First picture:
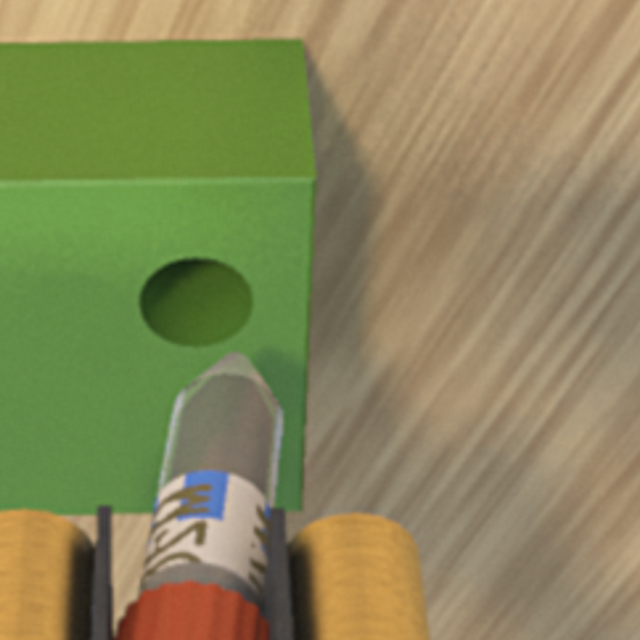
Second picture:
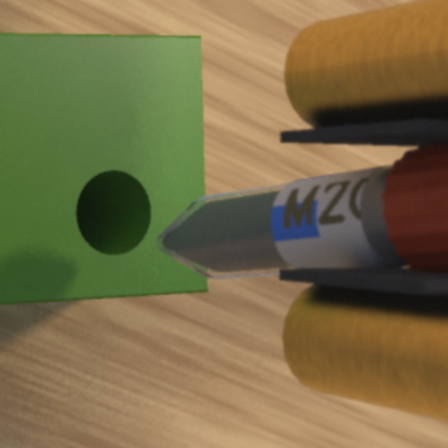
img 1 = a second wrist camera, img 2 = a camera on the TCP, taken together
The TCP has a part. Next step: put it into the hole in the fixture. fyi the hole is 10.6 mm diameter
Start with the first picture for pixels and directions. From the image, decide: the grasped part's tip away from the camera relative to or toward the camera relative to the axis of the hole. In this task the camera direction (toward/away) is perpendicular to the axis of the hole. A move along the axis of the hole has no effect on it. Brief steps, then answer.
The first picture: tip at (236, 363), hole at (196, 303)
The second picture: tip at (164, 242), hole at (114, 212)
Let g be the gap along the axis, d the offset away from the first picture's camera, and s the offset to the right in the first picture
s ≈ 3.4 mm
In the first picture it looks 5.3 mm out along the axis: 0.63 g + 0.78 d - 0.01 s = 5.3
In the second picture it looks 5.8 mm out along the axis: 0.51 g - 0.86 d + 0.06 s = 5.8
Solving: g = 9.5 mm, d = -0.9 mm
So: Toward
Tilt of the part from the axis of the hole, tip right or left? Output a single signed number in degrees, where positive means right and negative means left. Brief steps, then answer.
Tip at (236, 363)
30 mm back along its center line: (202, 586)
If it were straight, that would be at (246, 618)
The difference has a component of 42.4 px left
At about 13.14 px/mm, that's 42.4 / 13.14 = 3.2 mm
Its tail end leans asin(3.2 / 30) = 6° that way, so its tip points right
So: 6
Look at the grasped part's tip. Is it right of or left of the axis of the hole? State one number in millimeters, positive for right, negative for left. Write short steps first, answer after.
Tip at (236, 363), hole at (196, 303)
Gap along the axis ≈ 9.6 mm
Pushed straight in, it lands at (233, 295)
Its miss has a component of 37.4 px right
Scale that way ≈ 10.85 px/mm
Offset = 37.4 / 10.85 = 3.4 mm
So: 3.4
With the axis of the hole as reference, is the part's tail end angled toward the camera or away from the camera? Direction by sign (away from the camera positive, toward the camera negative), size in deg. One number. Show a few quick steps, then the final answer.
Tip at (236, 363)
30 mm back along its center line: (202, 586)
If it were straight, that would be at (246, 618)
The difference has a component of 29.3 px toward the camera
At about 8.77 px/mm, that's 29.3 / 8.77 = 3.3 mm
Its tail end leans asin(3.3 / 30) = 6° that way, so its tip points away from the camera
So: -6
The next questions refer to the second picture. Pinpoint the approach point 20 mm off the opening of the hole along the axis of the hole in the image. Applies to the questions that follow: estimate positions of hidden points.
(211, 215)
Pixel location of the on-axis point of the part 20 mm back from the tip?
(294, 227)
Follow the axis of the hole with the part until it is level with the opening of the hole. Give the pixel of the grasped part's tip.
(121, 240)
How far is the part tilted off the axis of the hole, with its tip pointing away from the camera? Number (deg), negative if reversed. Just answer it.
-6
